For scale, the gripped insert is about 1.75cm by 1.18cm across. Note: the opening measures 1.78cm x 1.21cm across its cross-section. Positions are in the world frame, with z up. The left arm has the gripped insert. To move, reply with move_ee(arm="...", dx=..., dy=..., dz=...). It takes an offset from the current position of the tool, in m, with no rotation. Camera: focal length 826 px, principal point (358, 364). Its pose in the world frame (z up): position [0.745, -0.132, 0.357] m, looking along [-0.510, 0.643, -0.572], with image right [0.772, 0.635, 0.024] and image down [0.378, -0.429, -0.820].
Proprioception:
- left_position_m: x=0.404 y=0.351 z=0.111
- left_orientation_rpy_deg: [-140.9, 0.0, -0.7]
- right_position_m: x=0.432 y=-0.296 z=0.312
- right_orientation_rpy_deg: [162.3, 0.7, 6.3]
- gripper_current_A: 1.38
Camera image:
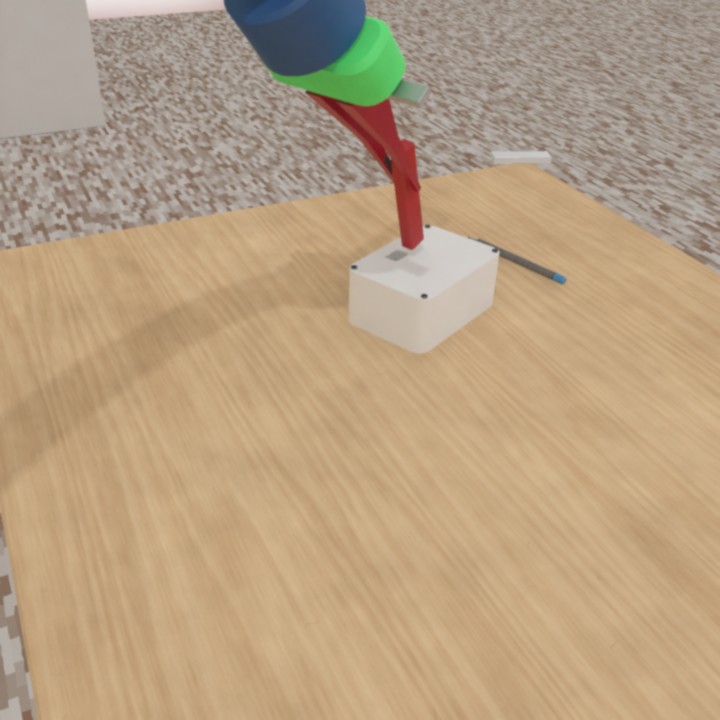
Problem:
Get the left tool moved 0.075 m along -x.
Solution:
move_ee(arm="left", dx=-0.075, dy=0.000, dz=0.000)
